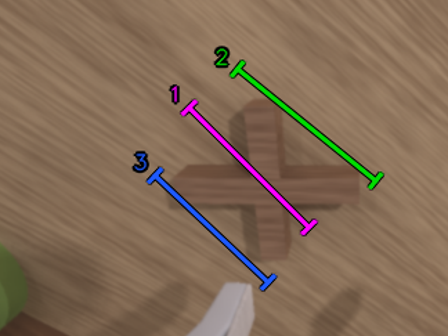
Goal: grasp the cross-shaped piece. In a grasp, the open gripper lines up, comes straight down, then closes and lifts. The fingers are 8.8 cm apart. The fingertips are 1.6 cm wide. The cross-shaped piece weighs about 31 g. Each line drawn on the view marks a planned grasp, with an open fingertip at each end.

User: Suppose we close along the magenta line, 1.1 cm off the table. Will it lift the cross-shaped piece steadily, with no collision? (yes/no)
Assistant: yes
